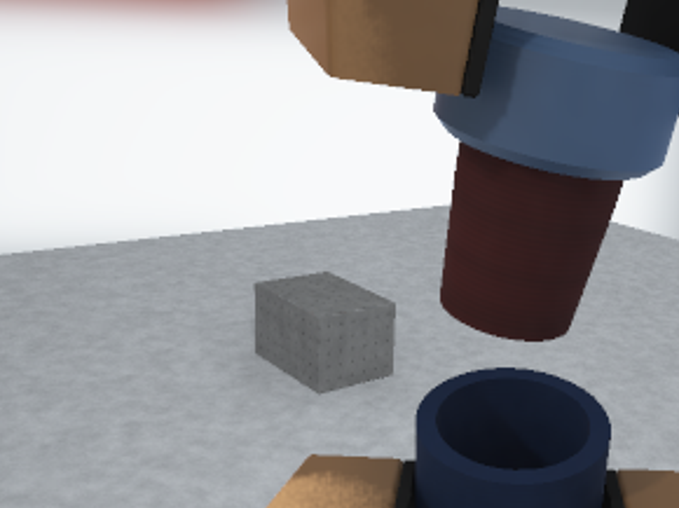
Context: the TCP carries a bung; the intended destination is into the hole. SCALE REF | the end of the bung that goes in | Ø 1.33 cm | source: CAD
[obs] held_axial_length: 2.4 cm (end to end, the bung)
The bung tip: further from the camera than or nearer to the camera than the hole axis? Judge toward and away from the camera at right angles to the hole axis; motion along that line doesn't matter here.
further

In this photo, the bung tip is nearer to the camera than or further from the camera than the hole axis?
further

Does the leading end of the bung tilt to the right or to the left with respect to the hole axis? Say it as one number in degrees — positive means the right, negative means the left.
-9.6

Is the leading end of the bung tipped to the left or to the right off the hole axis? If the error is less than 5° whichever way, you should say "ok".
left

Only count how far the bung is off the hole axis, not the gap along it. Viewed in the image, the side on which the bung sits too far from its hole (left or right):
Left

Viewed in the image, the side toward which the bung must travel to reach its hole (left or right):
Right

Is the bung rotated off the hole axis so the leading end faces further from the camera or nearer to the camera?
nearer

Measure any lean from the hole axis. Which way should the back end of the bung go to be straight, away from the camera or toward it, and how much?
Toward the camera, 5.4 degrees.
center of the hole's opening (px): (513, 420)
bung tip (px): (505, 309)
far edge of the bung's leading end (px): (506, 284)
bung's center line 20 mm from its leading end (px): (562, 78)
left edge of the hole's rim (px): (436, 415)
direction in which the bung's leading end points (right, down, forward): [-0.21, 0.90, 0.39]
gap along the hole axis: 9.2 mm
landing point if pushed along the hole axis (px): (499, 398)
